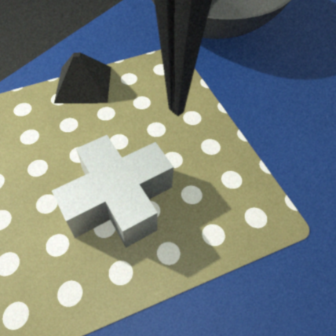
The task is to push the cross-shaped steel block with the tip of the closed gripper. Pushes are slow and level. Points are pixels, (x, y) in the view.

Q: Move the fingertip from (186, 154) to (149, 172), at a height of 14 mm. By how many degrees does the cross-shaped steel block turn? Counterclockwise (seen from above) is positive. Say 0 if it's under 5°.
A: 0
